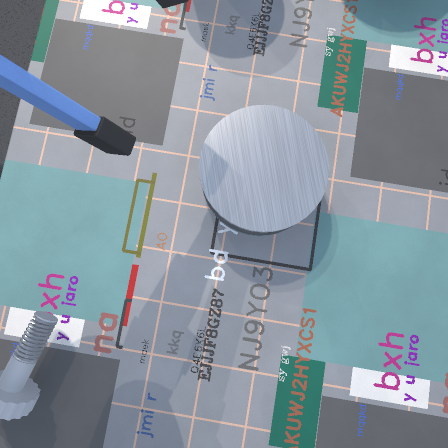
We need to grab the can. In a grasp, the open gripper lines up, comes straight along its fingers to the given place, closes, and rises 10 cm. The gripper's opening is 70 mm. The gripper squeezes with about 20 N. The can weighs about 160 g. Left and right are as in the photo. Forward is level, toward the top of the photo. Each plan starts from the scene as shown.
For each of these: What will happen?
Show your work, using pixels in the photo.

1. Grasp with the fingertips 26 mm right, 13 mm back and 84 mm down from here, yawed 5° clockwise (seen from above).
Open fingertips: (191, 197) and (230, 111)
Their height above the table: 14 mm
Way in: clear.
The fingers overlap it by 17 mm from their tips.
They meet a corner or a slope.
That's too steep for friction to hold.
Answer: It slips out as the fingers close.

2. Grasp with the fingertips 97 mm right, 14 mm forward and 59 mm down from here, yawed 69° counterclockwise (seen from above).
Open fingertips: (276, 68) and (360, 133)
Their height above the table: 38 mm
Way in: clear.
Between the pads: nothing. They close 6 mm to the side of it.
Answer: The fingers miss it, and close on air.
